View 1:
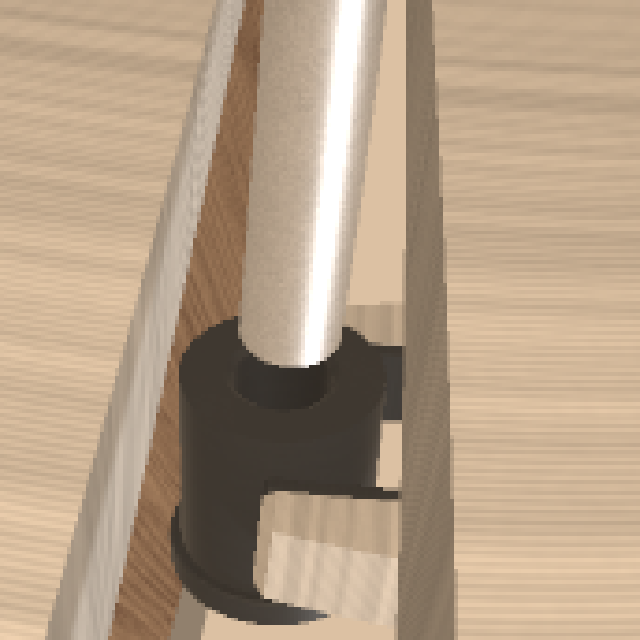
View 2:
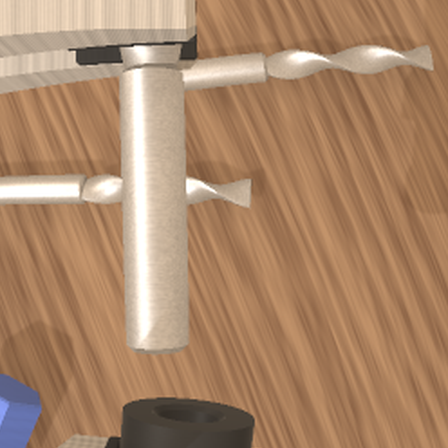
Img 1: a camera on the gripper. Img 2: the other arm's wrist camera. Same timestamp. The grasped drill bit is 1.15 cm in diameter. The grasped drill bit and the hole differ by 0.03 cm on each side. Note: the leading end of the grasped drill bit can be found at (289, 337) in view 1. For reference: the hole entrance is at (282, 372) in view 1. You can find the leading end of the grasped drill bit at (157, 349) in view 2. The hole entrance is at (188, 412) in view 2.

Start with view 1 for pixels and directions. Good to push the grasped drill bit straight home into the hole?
No. Tilt the grasped drill bit's tail end 3° left and 6° to the far side, pivoting on its leading end. Move the grasped drill bit 0.07 cm left and 0.68 cm to the far side. Then push it straight in.
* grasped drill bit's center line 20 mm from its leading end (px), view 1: (304, 206)
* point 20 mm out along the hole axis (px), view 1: (287, 244)
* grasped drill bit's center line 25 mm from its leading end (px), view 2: (154, 212)
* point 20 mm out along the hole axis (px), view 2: (198, 306)
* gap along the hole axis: 1.15 cm
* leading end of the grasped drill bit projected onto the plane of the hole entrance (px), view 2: (153, 410)
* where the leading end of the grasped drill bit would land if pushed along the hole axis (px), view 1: (286, 409)

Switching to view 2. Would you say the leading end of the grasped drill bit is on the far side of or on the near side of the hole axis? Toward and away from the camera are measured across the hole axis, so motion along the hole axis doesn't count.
near side

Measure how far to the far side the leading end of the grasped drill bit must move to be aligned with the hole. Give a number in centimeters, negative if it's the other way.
0.08
